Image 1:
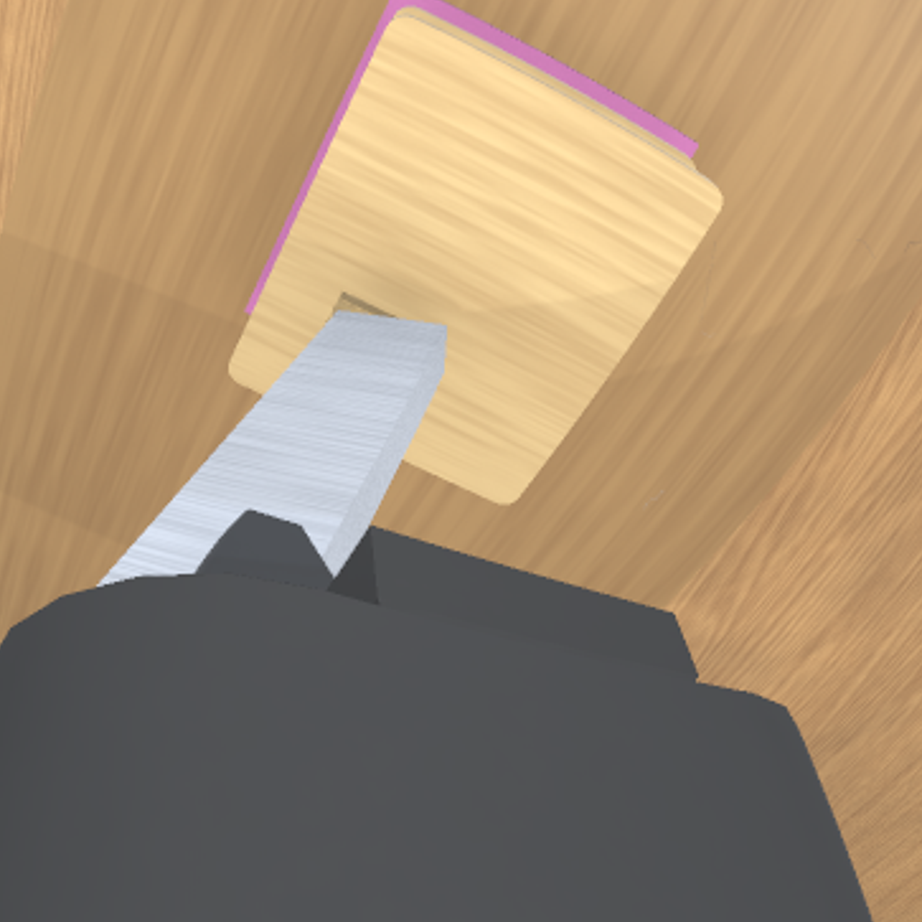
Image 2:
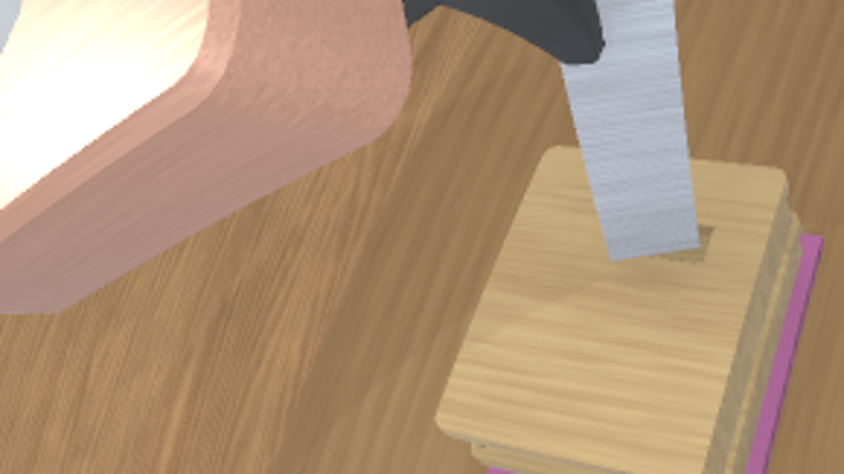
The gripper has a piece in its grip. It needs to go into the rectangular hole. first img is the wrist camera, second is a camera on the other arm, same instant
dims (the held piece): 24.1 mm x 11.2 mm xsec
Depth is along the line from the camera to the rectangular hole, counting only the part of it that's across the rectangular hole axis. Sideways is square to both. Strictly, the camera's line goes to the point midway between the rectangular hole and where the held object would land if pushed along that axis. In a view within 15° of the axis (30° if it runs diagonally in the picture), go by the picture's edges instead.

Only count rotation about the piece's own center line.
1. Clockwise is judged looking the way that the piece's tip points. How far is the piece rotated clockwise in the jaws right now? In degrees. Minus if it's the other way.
-24.4
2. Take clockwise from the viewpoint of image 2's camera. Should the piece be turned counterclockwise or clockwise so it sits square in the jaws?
clockwise
